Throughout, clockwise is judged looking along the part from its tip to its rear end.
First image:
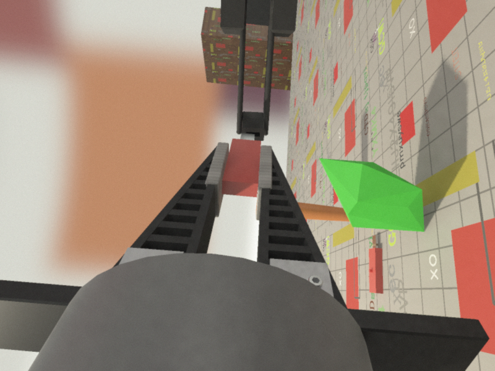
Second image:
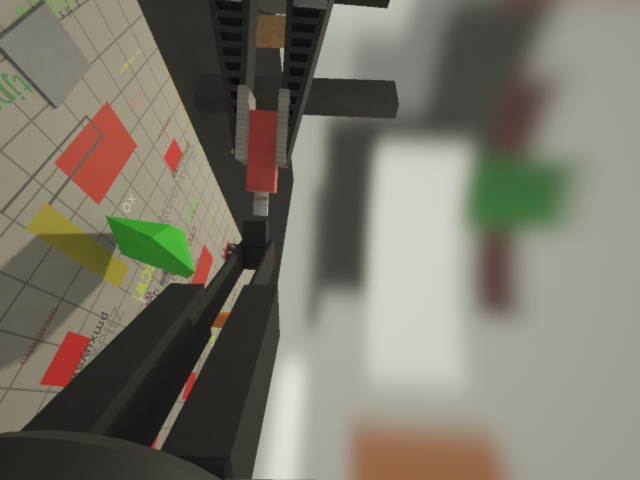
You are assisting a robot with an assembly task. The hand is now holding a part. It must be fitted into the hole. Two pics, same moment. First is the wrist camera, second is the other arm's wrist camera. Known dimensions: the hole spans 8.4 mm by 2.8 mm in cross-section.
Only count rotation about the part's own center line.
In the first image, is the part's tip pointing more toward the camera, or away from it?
away
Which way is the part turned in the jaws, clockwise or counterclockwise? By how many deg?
counterclockwise, 1.3°
